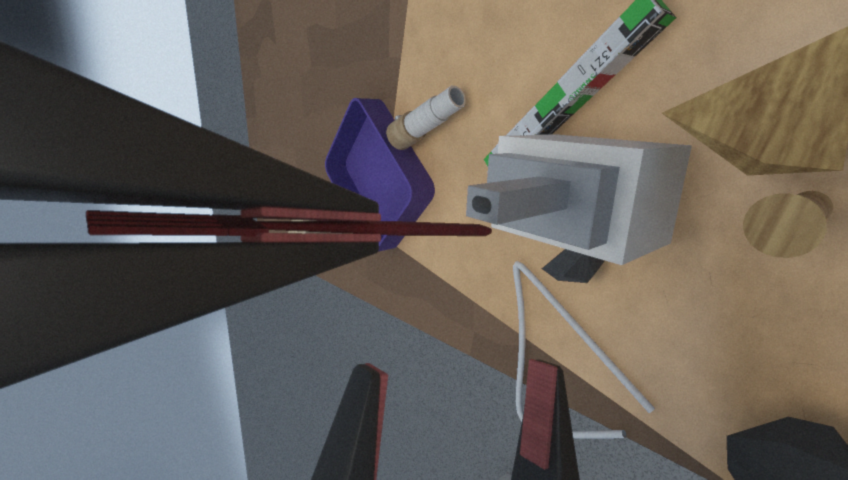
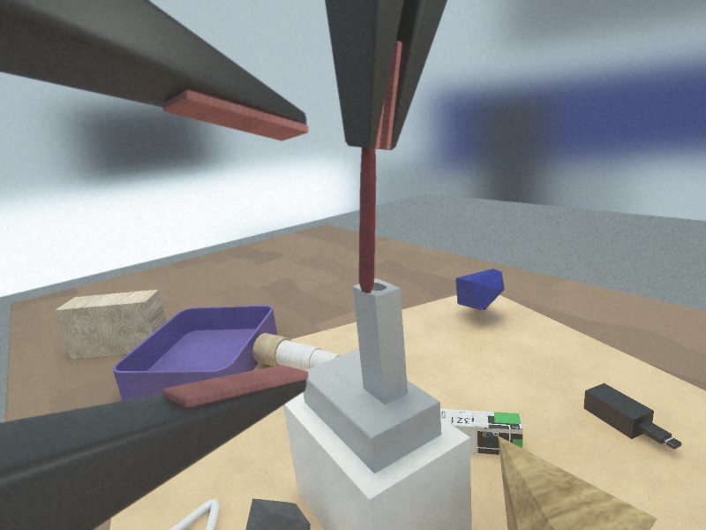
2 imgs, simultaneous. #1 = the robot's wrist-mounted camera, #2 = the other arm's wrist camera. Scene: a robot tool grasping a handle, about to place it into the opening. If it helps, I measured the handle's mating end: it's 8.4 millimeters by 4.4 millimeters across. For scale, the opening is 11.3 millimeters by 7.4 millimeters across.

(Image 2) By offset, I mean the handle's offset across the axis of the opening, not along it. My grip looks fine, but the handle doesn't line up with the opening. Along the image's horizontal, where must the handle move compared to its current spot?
To the right of it.
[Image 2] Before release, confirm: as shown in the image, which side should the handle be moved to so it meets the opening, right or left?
Right
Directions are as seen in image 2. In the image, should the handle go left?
No
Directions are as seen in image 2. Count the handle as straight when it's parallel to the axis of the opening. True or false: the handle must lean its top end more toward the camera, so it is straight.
True
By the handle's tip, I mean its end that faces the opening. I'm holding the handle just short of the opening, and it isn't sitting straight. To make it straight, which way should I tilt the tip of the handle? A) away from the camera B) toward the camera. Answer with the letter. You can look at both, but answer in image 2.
A
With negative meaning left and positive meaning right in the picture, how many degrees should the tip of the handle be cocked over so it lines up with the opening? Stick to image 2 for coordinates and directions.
6°
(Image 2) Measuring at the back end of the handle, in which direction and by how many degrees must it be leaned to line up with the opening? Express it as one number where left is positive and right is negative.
+6°
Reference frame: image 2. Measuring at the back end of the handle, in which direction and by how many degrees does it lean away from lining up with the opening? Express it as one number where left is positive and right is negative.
-6°
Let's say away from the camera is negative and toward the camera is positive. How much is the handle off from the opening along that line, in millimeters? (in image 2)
+10.6 mm
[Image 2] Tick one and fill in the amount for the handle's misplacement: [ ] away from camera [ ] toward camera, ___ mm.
Toward camera, 10.6 mm
